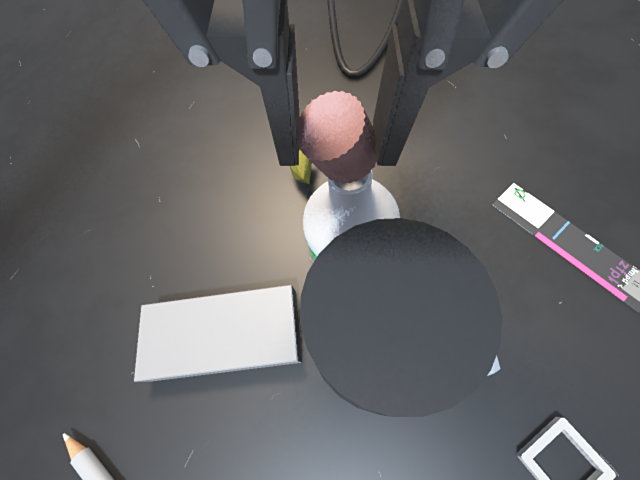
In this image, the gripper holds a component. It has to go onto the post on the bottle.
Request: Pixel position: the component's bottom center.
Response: [348, 153]
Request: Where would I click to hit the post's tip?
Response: [349, 174]
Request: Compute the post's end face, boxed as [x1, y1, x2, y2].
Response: [327, 156, 371, 193]
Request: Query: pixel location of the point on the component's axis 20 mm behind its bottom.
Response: [330, 128]
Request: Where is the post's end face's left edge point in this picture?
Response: [327, 175]
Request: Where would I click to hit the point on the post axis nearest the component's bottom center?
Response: [349, 155]
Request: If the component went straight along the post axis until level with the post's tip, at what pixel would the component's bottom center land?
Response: [349, 171]
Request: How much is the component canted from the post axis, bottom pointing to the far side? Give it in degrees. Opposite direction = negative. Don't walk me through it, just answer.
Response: 10
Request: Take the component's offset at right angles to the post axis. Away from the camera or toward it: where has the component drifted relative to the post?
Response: Away from it
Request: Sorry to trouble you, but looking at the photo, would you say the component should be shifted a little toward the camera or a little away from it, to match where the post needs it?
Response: toward
